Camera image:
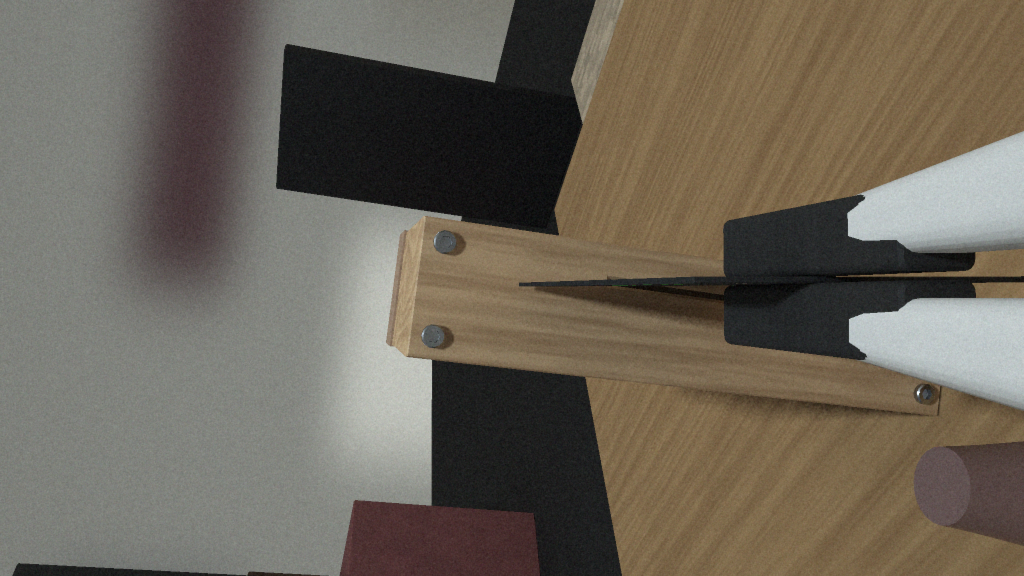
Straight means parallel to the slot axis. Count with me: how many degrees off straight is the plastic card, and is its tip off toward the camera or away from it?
2.7 degrees, toward the camera.
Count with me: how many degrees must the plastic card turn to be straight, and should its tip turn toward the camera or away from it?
2.7 degrees, away from the camera.
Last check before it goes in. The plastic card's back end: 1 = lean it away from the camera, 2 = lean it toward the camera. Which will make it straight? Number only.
2
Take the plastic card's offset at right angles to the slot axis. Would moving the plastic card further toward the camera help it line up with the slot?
No
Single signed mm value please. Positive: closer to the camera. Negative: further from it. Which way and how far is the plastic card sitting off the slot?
23.1
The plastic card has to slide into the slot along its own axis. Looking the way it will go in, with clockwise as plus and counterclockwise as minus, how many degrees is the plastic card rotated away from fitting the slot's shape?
-7.7°
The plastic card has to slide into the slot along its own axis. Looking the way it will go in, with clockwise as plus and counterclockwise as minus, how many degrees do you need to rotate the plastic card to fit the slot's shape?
+7.7°
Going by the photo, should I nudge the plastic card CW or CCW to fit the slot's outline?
Nudge it 7.7° CW.
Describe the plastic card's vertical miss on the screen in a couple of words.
Too far up
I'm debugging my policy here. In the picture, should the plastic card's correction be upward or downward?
Downward
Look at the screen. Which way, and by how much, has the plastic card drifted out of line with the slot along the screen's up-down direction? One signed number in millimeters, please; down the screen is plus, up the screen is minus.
-3.3 mm
